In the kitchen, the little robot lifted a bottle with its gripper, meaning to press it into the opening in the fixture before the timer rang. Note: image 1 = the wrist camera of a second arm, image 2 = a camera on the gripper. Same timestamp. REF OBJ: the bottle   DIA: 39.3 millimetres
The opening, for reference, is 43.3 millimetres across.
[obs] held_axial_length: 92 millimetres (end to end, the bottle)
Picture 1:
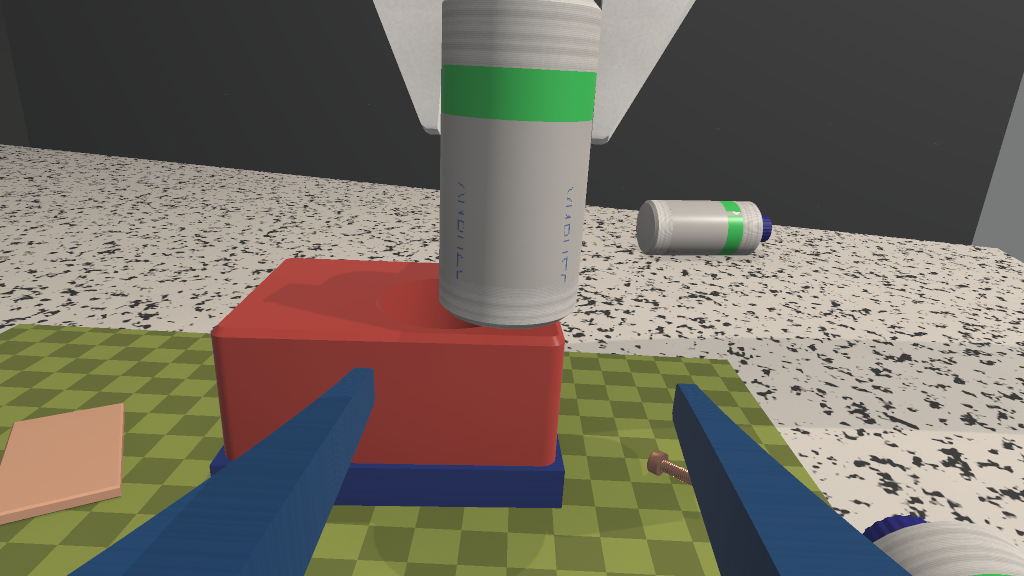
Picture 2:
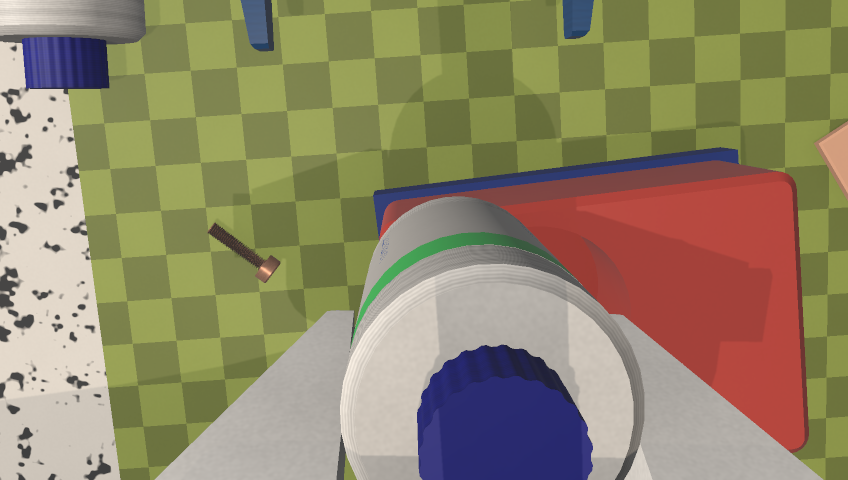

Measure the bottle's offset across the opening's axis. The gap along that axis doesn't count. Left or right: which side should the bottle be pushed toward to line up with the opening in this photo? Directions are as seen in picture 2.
right

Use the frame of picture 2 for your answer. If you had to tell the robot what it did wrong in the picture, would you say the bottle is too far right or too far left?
I'd say it's too far left.

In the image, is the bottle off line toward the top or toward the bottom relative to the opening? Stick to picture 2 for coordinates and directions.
Toward the top
